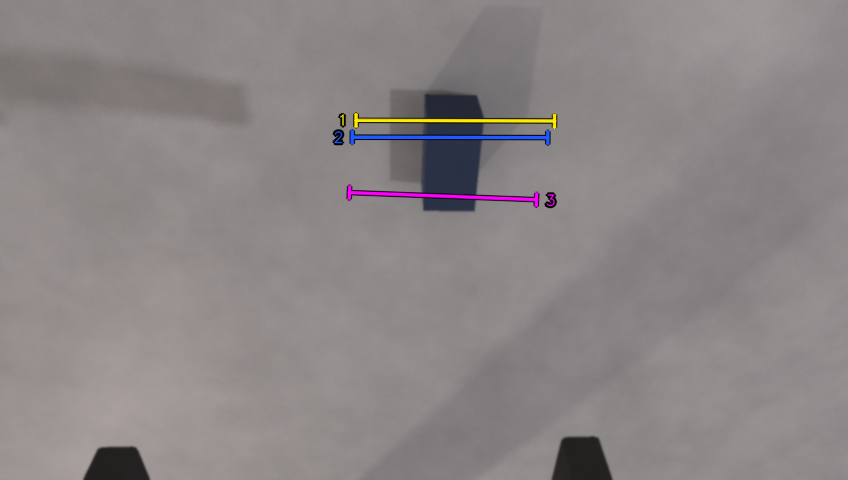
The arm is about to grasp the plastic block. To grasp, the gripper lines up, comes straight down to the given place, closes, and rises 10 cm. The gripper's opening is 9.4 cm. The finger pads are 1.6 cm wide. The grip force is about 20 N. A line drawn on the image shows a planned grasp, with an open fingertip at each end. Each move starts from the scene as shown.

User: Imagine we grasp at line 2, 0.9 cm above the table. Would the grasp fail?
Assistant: No.

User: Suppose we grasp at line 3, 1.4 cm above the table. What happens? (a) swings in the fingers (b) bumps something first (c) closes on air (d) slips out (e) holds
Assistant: e
